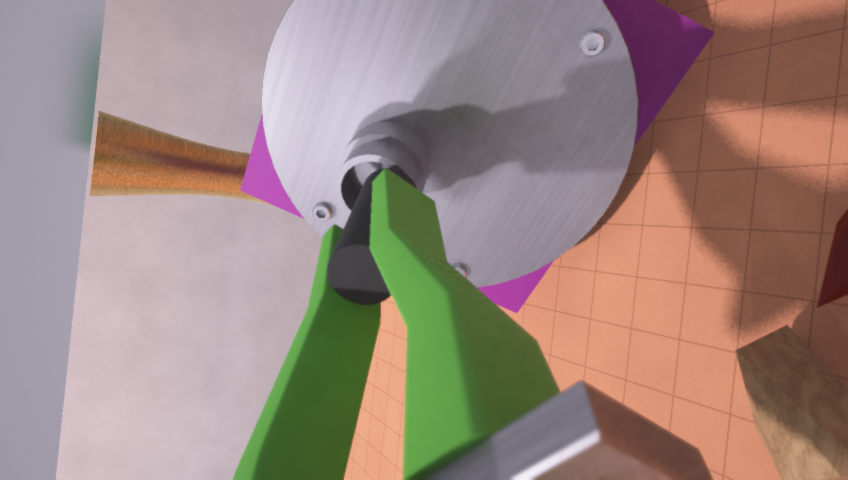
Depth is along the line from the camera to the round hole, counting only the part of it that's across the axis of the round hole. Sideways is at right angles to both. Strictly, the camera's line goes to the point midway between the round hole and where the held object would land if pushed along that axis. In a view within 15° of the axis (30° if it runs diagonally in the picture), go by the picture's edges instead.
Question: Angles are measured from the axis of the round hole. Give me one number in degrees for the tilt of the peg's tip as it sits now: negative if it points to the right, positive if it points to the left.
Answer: +2°
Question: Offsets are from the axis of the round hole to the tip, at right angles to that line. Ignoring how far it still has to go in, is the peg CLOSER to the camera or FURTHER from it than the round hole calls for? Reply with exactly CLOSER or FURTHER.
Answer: CLOSER
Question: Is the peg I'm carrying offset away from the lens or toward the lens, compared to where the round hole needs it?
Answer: It's offset toward the lens.
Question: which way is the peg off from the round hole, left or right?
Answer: right
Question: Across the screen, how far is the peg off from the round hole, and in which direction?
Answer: 4.4 mm to the right
